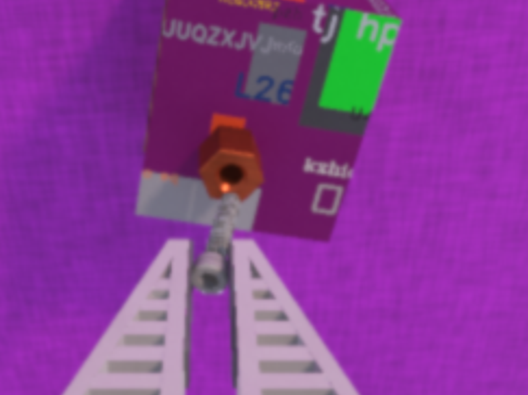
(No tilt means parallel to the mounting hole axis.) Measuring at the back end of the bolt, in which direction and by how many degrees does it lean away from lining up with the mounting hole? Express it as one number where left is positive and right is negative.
+10.0°
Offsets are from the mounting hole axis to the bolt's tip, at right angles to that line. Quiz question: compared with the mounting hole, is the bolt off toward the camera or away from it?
Away from it
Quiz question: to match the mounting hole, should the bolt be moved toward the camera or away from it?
Toward it
